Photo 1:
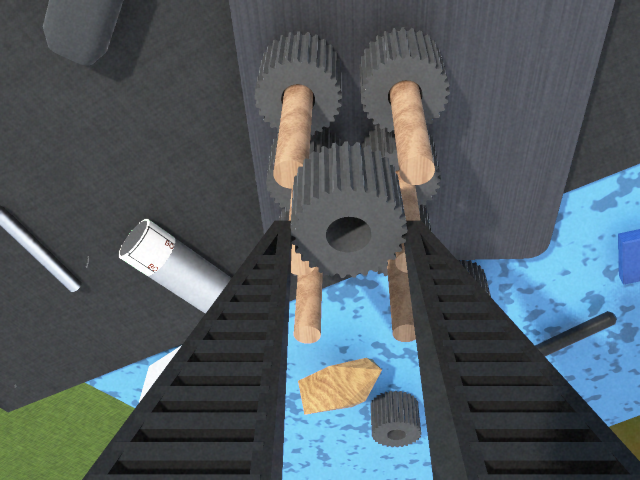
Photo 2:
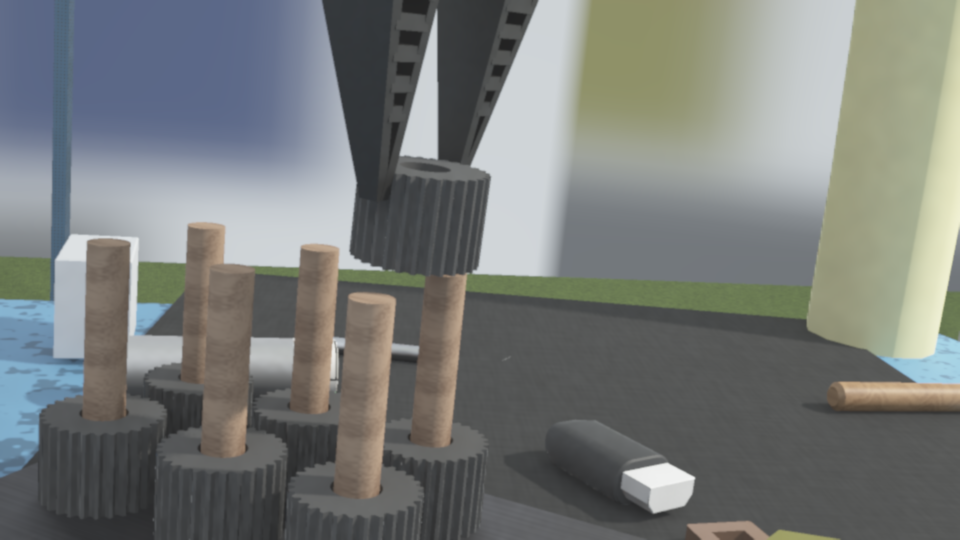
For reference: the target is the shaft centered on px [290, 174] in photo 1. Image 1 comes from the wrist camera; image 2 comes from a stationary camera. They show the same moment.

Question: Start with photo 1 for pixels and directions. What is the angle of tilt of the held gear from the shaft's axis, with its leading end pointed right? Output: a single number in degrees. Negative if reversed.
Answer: -1
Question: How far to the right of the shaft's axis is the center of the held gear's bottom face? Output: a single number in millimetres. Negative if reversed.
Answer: +15.4
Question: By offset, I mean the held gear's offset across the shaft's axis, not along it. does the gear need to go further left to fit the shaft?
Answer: yes
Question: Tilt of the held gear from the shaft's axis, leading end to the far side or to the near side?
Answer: Far side
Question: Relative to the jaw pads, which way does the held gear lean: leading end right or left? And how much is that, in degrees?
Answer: 0 degrees
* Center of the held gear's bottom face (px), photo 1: (345, 187)
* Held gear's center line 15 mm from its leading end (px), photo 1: (347, 221)
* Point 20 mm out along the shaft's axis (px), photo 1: (286, 221)
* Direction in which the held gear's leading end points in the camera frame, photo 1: [0.00, -0.63, 0.78]
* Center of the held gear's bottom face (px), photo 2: (414, 258)
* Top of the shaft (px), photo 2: (446, 272)
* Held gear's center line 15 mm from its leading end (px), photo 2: (422, 192)
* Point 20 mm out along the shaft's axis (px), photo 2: (454, 188)
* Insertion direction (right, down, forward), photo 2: [-0.10, 0.97, 0.20]
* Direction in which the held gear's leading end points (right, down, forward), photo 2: [-0.13, 0.96, 0.25]
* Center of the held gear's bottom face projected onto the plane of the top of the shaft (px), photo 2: (412, 281)
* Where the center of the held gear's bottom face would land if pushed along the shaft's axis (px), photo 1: (345, 176)
